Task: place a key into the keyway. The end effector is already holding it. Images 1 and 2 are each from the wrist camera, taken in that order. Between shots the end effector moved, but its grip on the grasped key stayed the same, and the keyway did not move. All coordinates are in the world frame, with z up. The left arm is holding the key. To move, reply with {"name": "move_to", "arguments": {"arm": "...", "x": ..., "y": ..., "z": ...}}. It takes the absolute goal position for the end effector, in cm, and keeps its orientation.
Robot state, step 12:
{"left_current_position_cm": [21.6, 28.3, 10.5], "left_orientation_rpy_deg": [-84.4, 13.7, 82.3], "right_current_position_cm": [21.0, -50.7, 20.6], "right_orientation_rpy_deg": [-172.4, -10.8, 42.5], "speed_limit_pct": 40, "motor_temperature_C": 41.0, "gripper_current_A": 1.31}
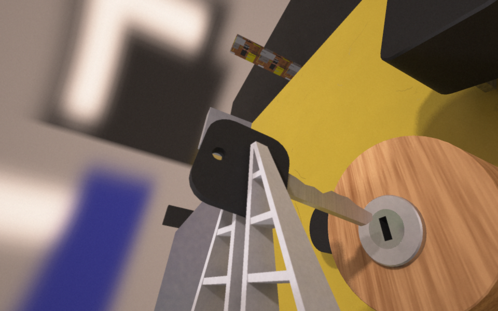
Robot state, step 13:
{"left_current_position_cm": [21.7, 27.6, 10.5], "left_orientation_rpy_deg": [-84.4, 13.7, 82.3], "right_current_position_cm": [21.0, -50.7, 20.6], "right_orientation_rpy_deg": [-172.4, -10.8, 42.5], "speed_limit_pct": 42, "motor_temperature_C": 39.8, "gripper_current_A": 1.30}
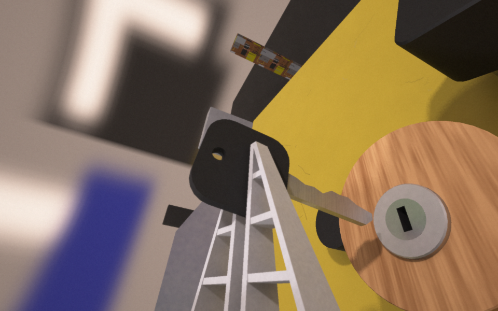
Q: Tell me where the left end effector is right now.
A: [21.7, 27.6, 10.5]

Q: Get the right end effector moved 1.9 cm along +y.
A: {"name": "move_to", "arguments": {"arm": "right", "x": 21.0, "y": -48.8, "z": 20.6}}

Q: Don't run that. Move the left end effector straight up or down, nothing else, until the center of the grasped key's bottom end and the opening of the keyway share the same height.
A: {"name": "move_to", "arguments": {"arm": "left", "x": 21.7, "y": 27.6, "z": 9.6}}
